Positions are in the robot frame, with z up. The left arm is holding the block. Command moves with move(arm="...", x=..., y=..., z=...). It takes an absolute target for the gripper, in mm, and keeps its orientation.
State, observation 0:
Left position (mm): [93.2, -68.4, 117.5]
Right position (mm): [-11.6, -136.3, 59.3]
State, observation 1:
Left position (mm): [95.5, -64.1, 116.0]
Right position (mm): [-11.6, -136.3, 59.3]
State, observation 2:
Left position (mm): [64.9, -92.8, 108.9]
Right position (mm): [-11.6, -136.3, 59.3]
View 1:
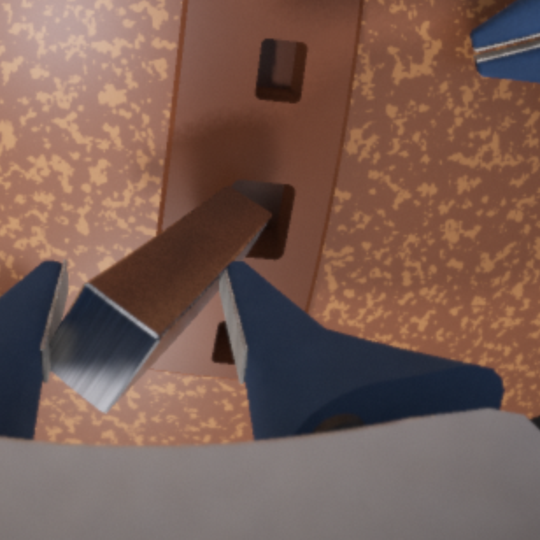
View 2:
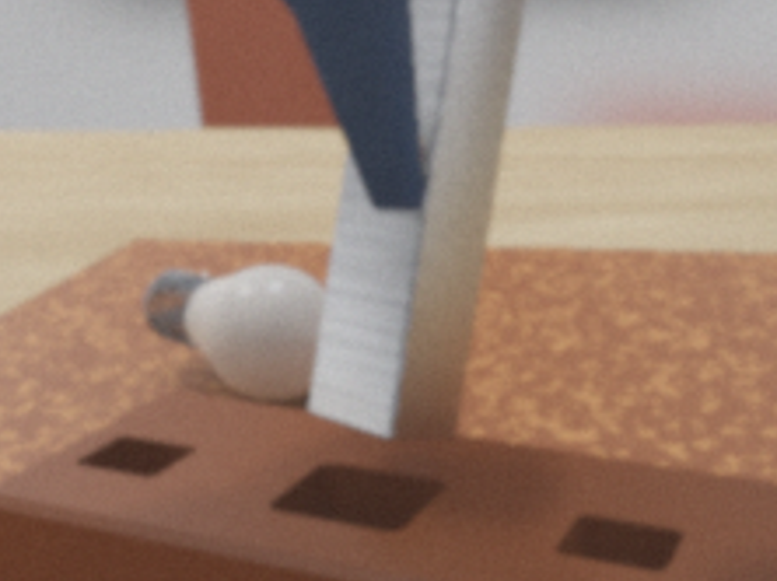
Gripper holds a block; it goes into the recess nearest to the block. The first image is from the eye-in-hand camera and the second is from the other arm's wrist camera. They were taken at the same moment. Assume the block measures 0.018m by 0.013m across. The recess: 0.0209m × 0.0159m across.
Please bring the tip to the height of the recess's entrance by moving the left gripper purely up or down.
move(arm="left", x=64.9, y=-92.8, z=101.3)

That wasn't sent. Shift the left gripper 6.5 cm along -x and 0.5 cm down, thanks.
move(arm="left", x=-0.1, y=-92.8, z=103.9)
